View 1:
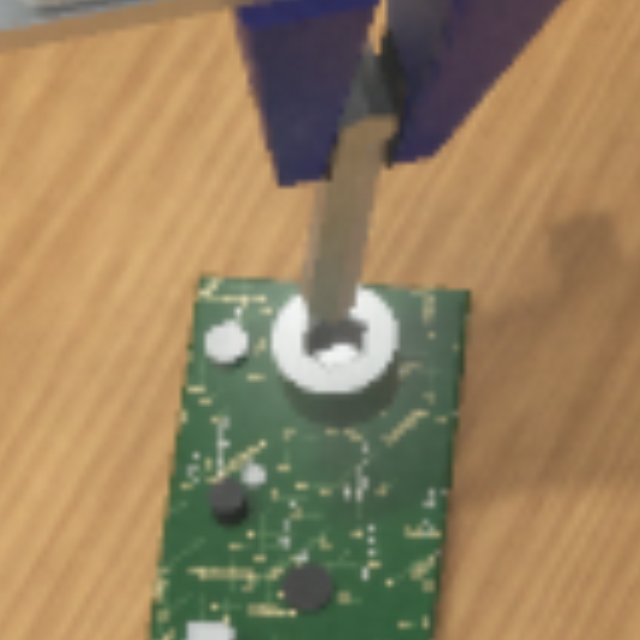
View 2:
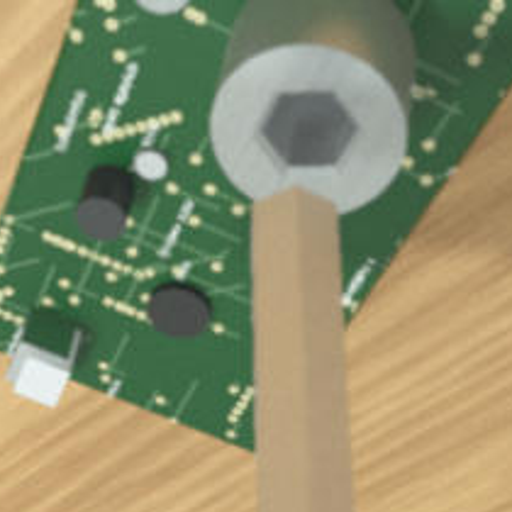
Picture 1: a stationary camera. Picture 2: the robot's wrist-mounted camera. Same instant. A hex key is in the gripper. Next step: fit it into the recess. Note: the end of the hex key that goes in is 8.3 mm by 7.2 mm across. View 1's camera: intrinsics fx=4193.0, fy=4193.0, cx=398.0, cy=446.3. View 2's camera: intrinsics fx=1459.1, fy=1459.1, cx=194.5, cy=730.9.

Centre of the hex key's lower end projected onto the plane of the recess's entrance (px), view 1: (334, 337)
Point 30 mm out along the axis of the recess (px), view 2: (265, 372)
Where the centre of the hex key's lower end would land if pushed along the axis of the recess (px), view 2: (307, 135)
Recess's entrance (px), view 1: (334, 337)
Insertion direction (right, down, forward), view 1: [0.08, 0.45, 0.89]

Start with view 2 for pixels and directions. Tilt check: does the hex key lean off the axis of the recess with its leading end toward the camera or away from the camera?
Toward

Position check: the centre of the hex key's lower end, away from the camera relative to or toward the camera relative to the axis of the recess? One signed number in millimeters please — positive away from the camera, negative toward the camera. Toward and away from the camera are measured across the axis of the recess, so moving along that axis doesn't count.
0.0

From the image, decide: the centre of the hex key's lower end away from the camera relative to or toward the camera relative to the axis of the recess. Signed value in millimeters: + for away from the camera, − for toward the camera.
0.0
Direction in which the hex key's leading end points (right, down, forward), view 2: [0.00, -0.89, 0.45]

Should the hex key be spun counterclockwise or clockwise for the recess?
Clockwise

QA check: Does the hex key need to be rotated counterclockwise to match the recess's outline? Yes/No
No
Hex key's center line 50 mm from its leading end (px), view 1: (356, 124)
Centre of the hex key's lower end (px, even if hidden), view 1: (327, 299)
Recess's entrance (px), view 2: (307, 135)
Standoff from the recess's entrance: 11.3 mm
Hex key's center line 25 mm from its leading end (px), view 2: (302, 448)

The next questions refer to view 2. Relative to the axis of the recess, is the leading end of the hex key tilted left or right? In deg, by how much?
Left, 9°

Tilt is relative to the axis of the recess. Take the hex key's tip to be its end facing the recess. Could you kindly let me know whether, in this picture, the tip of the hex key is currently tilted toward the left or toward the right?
The tip is tilted toward the left.
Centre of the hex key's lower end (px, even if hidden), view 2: (292, 217)

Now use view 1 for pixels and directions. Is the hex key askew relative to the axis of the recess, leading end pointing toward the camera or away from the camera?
Away
